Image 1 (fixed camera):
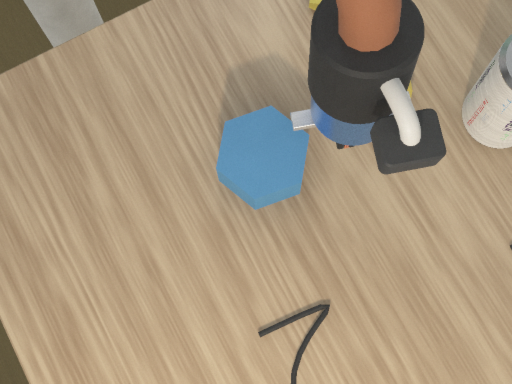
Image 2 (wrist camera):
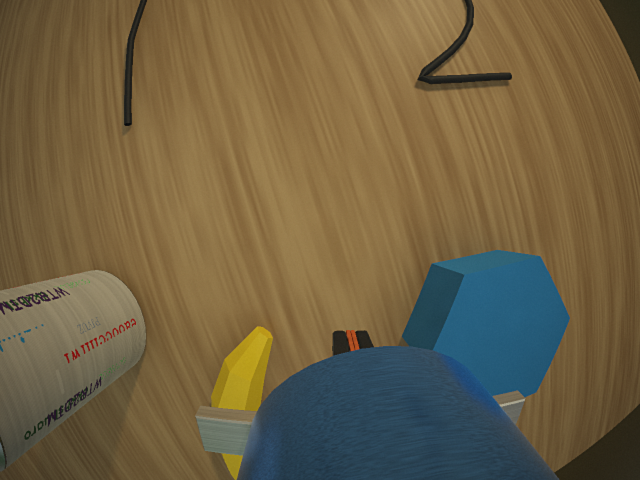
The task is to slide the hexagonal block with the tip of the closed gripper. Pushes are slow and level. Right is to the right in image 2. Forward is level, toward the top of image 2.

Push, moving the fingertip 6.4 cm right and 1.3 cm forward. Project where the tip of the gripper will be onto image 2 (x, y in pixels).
[475, 307]

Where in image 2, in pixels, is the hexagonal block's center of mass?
[487, 329]

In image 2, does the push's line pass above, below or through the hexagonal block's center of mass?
Above it

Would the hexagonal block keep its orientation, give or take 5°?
No.

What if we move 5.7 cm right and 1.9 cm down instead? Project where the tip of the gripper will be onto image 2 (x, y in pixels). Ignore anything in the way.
[446, 322]

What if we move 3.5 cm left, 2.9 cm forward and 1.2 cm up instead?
[267, 284]

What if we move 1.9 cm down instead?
[346, 327]
